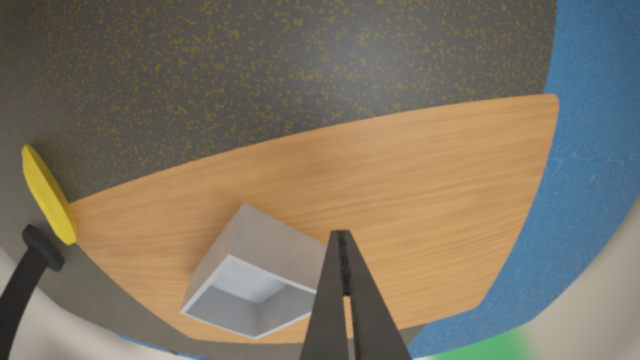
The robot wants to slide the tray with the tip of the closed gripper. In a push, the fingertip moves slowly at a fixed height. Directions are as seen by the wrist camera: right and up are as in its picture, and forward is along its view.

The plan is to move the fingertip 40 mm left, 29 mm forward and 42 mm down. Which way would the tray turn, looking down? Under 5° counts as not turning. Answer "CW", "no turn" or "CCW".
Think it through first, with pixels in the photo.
The push goes from (339, 232) to (274, 283).
In the photo, it goes mostly left.
The center of mass is at (250, 282). Projected to the push's height, it's at (247, 301).
The push's line passes through the center of mass.
Pushing left, through the center of mass, slides it with almost no turn.
Answer: no turn

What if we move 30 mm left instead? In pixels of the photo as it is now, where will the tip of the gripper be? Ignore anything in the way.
(281, 232)

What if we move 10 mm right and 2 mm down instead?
(358, 235)

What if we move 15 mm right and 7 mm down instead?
(368, 244)
